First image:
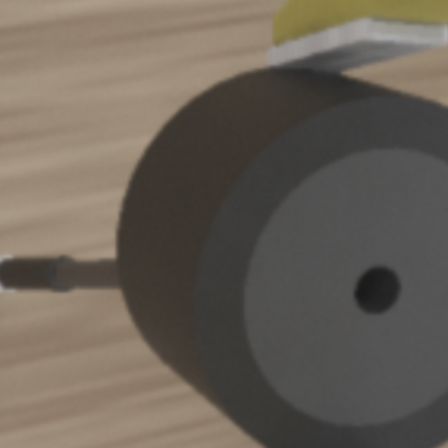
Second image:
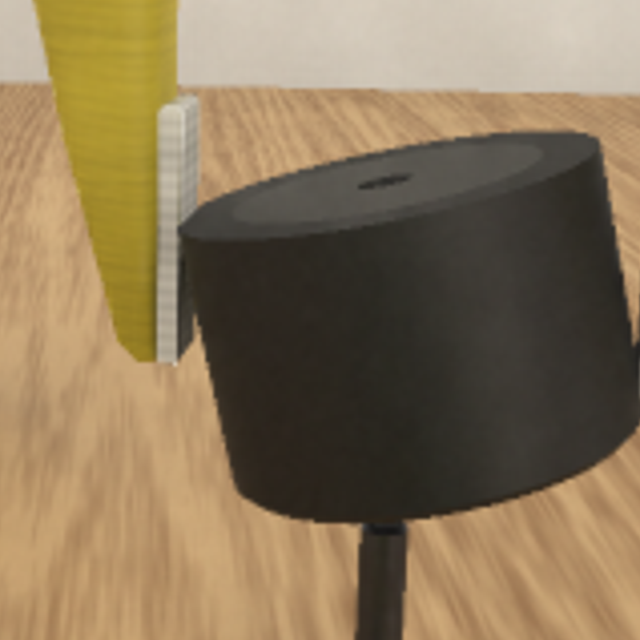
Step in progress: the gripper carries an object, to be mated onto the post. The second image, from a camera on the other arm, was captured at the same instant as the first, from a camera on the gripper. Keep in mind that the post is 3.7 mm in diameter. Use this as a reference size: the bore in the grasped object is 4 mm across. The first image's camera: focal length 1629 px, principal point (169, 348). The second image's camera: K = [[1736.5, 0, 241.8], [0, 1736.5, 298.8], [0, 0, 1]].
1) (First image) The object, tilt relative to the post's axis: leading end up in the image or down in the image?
up
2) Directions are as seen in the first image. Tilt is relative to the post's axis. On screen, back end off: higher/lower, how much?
Lower, 14°
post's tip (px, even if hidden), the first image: (250, 274)
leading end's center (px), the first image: (276, 235)
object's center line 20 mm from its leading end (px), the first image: (375, 289)
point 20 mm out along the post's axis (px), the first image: (343, 275)
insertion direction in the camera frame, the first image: [-0.34, -0.04, 0.94]
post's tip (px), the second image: (384, 520)
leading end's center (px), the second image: (437, 446)
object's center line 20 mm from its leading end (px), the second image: (386, 187)
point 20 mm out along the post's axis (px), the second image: (397, 263)
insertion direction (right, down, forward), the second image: [-0.03, 0.97, 0.25]
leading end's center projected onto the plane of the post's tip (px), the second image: (432, 523)
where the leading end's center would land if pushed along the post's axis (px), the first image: (250, 236)
